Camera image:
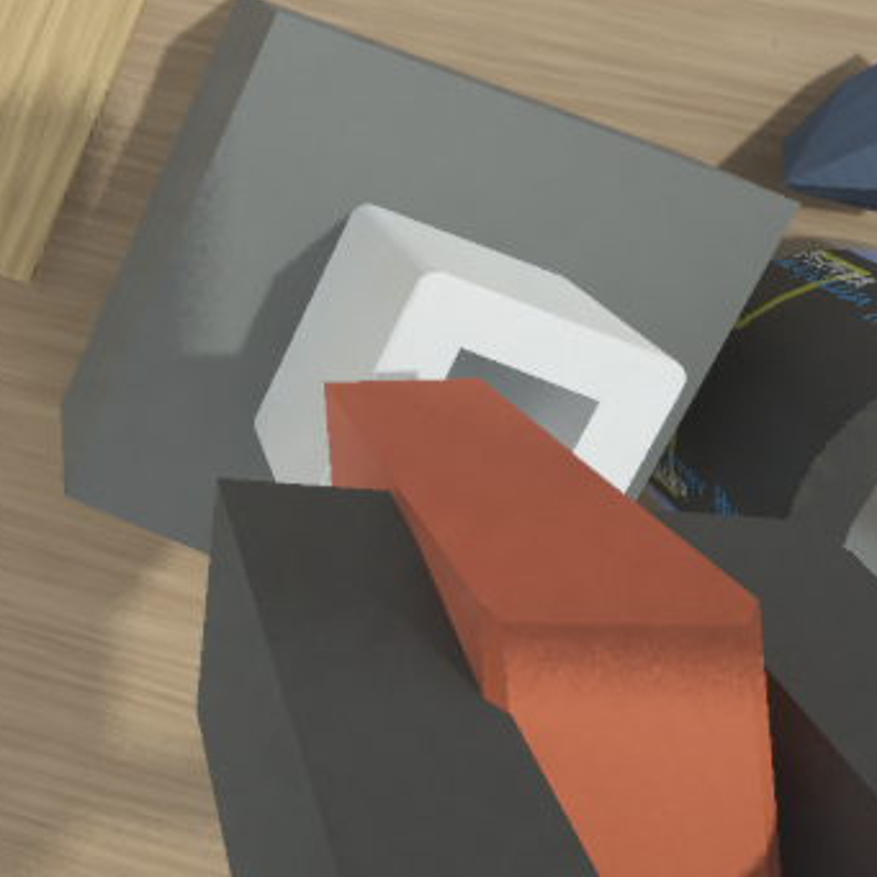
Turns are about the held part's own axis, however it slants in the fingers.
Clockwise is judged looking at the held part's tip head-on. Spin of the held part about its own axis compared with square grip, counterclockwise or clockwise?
clockwise
